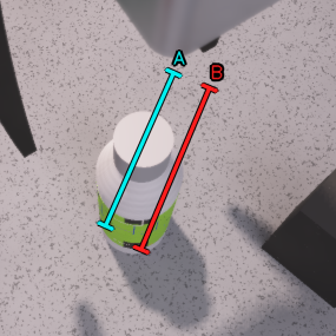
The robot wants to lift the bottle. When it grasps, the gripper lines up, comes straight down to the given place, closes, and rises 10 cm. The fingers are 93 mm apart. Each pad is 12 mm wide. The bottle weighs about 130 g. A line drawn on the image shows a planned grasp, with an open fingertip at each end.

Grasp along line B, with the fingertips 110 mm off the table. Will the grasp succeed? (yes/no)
no
